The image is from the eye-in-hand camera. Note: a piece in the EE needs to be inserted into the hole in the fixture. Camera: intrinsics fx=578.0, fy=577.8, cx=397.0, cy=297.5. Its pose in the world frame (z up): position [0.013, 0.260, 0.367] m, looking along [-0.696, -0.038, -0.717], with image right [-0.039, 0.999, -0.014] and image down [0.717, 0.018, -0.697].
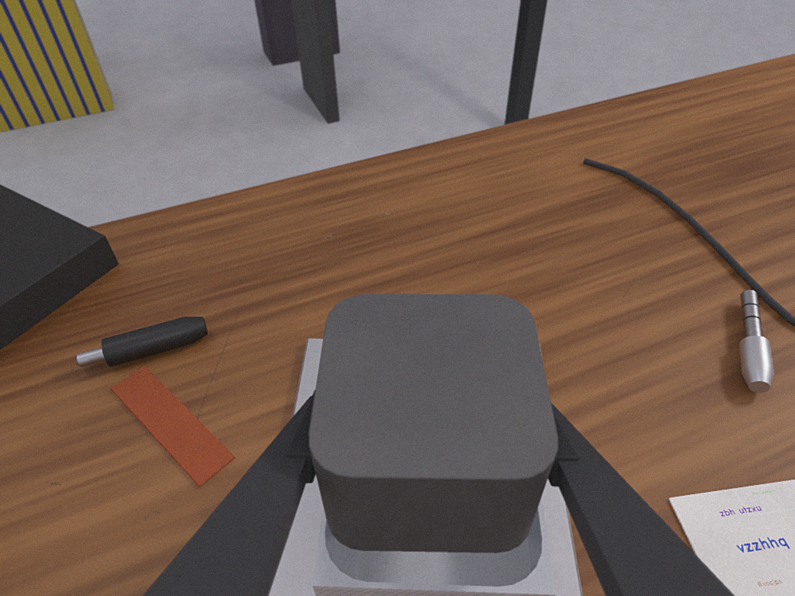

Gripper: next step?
It's lined up and straight, so slide it straight in.
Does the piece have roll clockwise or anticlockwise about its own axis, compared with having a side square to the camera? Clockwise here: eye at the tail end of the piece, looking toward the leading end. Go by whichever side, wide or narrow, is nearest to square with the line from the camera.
Anticlockwise
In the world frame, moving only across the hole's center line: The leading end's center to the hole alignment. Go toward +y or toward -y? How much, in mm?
+y, 2 mm
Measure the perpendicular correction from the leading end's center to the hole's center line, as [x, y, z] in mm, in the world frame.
[1.1, 1.5, 0.0]
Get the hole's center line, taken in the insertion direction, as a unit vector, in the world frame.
[0.00, 0.00, -1.00]
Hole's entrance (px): [432, 477]
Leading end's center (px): [427, 455]
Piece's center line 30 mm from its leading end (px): [430, 388]
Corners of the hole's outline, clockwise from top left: [342, 390], [522, 395], [548, 588], [318, 580]
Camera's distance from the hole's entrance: 16.8 cm
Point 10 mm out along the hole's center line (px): [433, 459]
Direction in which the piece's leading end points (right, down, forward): [0.02, 0.71, 0.70]
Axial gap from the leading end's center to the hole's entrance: 10 mm
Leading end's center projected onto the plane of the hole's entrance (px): [427, 473]
